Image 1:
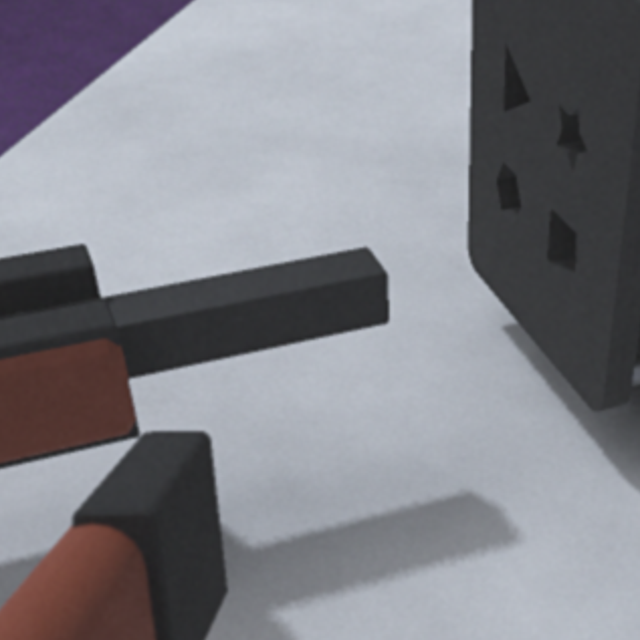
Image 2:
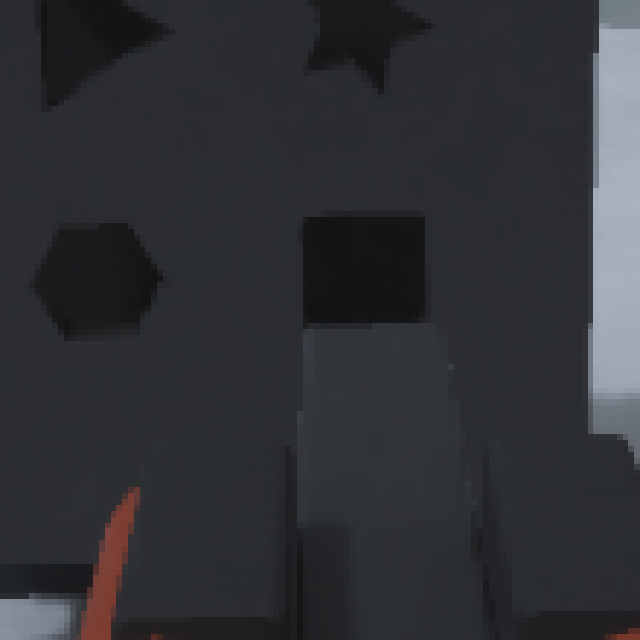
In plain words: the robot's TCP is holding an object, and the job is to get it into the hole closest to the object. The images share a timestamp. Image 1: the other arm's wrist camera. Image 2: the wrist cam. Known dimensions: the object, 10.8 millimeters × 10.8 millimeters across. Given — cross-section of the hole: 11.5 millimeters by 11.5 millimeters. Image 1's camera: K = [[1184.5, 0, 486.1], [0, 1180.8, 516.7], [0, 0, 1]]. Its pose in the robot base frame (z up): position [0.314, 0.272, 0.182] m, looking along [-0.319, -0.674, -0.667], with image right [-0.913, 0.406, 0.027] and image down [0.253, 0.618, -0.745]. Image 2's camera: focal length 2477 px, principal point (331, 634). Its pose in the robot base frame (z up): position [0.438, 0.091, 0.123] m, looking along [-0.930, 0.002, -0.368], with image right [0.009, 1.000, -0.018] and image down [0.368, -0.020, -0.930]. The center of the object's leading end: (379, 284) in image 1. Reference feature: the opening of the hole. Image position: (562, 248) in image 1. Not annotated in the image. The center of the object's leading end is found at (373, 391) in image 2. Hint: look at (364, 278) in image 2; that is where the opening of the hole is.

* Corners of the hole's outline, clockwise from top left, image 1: (550, 207), (578, 234), (573, 289), (546, 260)
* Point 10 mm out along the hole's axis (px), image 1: (514, 257)
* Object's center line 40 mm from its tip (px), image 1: (157, 329)
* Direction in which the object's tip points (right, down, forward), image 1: [0.92, -0.25, 0.31]
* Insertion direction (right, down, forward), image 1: [0.91, -0.25, 0.32]
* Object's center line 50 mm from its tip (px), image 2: (391, 634)
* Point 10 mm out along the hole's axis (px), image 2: (367, 305)
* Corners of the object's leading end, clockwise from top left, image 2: (309, 330), (436, 328), (436, 450), (312, 452)
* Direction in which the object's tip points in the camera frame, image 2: [0.00, -0.37, 0.93]
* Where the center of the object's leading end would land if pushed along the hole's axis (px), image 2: (363, 278)
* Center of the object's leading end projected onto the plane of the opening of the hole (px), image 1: (561, 248)

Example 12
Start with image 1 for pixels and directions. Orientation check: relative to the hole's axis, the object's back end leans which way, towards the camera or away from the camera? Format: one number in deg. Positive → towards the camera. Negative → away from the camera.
0

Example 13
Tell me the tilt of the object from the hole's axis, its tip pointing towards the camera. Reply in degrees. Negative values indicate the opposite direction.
0

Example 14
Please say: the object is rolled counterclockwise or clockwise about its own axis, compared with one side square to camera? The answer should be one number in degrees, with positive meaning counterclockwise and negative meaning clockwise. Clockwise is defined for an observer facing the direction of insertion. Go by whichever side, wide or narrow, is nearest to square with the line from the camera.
-32

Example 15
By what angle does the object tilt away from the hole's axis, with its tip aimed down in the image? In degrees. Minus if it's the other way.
0

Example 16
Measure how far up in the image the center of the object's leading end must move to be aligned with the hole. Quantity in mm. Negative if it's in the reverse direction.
0

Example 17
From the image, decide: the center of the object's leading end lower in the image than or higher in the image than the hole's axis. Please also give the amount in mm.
0 mm
